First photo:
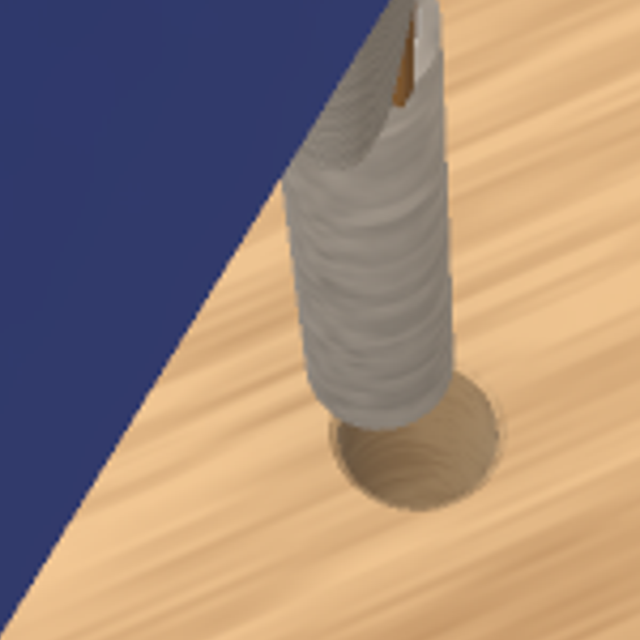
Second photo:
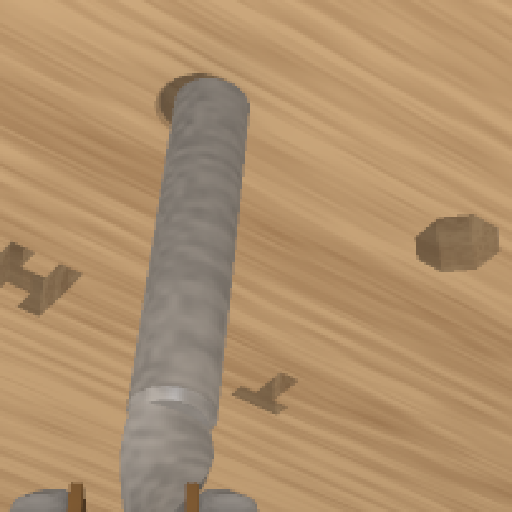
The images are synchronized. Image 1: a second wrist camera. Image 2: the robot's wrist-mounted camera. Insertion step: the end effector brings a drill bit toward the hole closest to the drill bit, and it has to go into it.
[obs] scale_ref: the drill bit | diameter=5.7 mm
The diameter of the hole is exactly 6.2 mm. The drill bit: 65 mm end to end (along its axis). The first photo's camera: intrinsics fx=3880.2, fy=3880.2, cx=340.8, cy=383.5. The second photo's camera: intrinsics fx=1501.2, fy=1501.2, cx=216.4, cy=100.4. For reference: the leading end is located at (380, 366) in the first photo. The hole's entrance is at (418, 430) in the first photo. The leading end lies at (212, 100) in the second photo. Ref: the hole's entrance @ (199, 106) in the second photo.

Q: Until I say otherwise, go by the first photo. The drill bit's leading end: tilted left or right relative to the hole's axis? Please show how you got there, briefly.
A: Leading end at (380, 366)
10 mm back along its center line: (371, 261)
If it were straight, that would be at (380, 241)
The difference has a component of 9.0 px left
At about 27.72 px/mm, that's 9.0 / 27.72 = 0.3 mm
Its rear end leans asin(0.3 / 10) = 2° that way, so its leading end points right
Final answer: right

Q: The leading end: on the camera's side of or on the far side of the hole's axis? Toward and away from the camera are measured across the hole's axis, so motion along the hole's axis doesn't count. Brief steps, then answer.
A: The first photo: leading end at (380, 366), hole at (418, 430)
The second photo: leading end at (212, 100), hole at (199, 106)
Let g be the gap along the axis, d the offset away from the first photo's camera, and s the offset to the right in the first photo
s ≈ -1.5 mm
In the first photo it looks 2.4 mm out along the axis: 0.44 g + 0.9 d + 0.01 s = 2.4
In the second photo it looks -0.4 mm out along the axis: 0.68 g - 0.34 d + 0.65 s = -0.4
Solving: g = 1.8 mm, d = 1.8 mm
Final answer: far side

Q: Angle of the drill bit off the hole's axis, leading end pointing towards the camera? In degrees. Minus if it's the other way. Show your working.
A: If it were straight, the drill bit would be seen about 27° from end-on
It's seen about 22° from end-on
Its rear end leans 27 - 22 = 5° towards the camera, so its leading end points away from the camera
Final answer: -5

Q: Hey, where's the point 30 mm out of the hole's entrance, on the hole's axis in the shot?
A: (427, 17)

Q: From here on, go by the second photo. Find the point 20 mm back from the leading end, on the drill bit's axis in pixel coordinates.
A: (186, 307)

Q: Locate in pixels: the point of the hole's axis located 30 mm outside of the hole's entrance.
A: (195, 431)

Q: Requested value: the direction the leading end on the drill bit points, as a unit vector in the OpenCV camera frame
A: [0.09, -0.68, 0.72]

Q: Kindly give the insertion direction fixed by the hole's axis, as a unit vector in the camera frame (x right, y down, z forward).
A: [0.00, -0.68, 0.73]

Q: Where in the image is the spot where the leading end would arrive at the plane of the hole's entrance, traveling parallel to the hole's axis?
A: (212, 85)

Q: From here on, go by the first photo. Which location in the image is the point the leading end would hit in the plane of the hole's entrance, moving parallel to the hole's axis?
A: (380, 385)
